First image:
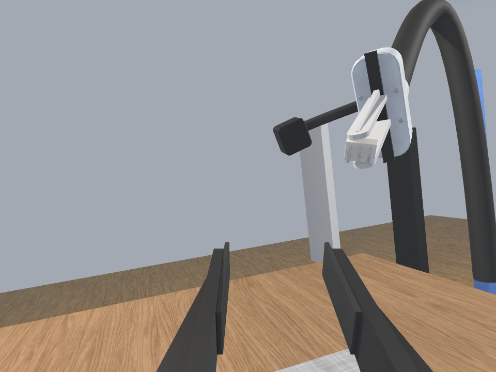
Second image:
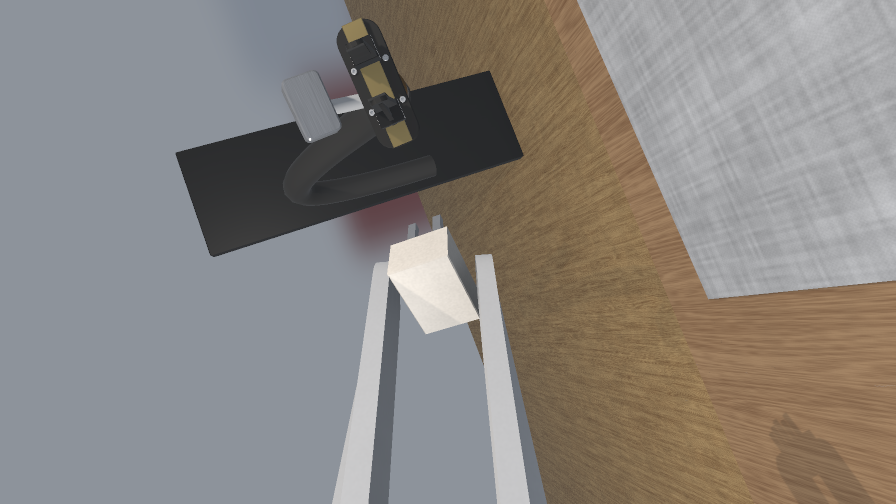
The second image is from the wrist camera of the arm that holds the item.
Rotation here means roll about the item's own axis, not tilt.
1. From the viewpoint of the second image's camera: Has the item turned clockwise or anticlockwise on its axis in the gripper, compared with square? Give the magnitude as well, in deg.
17° anticlockwise
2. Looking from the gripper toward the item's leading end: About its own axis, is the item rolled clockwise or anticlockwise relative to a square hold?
Anticlockwise
